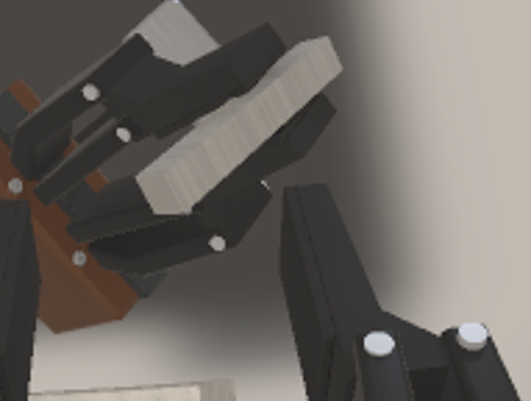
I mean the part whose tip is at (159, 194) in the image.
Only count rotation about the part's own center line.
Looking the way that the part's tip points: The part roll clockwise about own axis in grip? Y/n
no
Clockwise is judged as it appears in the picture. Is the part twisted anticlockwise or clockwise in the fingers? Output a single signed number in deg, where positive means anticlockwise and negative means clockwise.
-11
